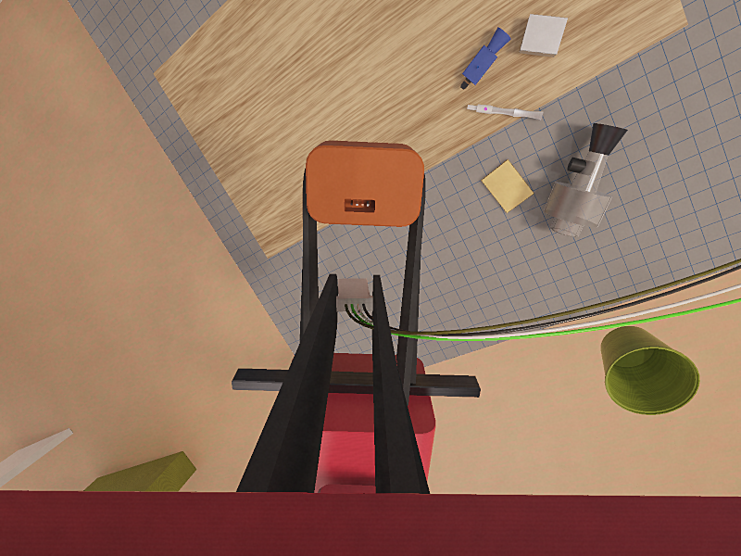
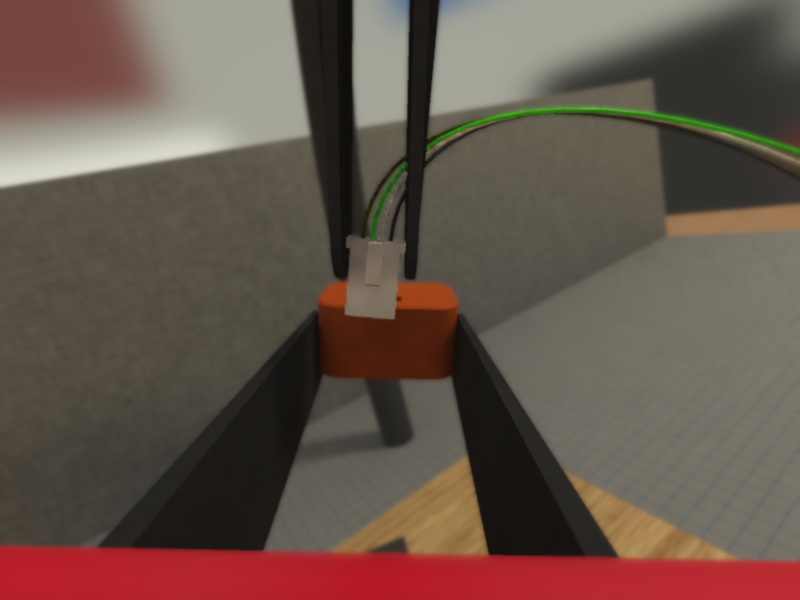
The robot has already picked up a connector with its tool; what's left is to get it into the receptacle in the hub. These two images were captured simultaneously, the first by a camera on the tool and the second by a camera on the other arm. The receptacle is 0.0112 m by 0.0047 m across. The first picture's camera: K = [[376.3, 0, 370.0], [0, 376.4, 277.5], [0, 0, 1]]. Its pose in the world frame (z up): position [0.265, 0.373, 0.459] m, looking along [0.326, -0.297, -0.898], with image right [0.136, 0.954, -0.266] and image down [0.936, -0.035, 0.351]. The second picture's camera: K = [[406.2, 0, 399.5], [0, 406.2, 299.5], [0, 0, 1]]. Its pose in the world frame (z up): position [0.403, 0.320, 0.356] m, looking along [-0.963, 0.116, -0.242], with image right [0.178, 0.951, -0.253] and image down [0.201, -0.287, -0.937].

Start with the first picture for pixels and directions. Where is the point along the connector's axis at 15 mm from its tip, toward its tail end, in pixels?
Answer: (354, 301)
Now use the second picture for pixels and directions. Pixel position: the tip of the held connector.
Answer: (370, 314)
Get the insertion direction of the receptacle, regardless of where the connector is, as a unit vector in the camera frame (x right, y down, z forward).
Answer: [-0.02, 0.96, 0.29]
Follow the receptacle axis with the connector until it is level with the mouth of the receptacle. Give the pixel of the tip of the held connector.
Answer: (370, 334)
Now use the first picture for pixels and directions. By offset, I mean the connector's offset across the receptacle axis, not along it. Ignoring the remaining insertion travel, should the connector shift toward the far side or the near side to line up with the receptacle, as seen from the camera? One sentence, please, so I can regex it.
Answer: It should shift toward the near side.
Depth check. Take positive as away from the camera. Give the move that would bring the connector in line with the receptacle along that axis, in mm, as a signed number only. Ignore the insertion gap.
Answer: -29.2
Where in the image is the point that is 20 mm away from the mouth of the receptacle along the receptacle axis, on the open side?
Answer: (358, 220)
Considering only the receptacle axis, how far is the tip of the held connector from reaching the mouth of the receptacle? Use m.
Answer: 0.0047 m
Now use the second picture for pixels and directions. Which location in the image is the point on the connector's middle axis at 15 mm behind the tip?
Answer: (375, 249)
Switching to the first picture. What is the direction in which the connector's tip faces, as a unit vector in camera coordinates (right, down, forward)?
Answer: [-0.09, -0.41, 0.91]
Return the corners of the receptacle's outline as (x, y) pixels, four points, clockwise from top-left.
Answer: (344, 198), (375, 200), (374, 212), (344, 211)
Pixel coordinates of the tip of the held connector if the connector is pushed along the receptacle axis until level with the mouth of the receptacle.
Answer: (352, 278)
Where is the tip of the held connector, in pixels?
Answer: (352, 283)
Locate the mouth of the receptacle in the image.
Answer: (359, 205)
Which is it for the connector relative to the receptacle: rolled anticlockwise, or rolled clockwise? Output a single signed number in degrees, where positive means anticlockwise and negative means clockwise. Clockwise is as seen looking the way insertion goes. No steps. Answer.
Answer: 1
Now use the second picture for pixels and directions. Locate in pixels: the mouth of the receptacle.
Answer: (383, 298)
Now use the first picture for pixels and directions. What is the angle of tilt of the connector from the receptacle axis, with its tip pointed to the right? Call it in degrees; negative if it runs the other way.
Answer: -5
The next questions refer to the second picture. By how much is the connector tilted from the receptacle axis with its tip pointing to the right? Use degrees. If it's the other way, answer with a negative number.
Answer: -5
